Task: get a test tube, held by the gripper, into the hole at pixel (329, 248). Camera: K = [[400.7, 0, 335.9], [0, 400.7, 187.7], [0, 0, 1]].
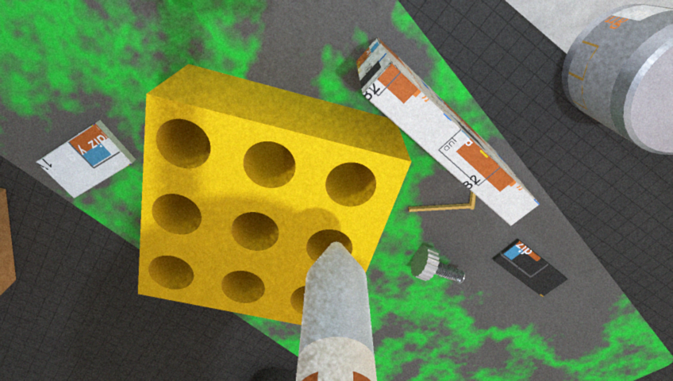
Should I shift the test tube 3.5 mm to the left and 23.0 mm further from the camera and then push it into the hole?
Yes. It's already straight, so go ahead.

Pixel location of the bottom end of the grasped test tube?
[336, 247]

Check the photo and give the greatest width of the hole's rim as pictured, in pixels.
46

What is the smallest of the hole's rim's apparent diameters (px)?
37

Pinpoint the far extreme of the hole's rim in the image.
[329, 266]

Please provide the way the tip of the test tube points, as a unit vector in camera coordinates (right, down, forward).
[0.00, -0.48, 0.88]

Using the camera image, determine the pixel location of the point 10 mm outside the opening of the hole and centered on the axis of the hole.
[329, 259]

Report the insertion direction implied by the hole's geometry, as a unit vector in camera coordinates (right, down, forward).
[0.00, -0.50, 0.87]

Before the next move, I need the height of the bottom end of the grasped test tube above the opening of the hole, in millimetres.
28.4

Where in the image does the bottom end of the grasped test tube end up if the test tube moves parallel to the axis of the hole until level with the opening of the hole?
[336, 214]

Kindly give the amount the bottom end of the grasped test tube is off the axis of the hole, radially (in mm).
23.3
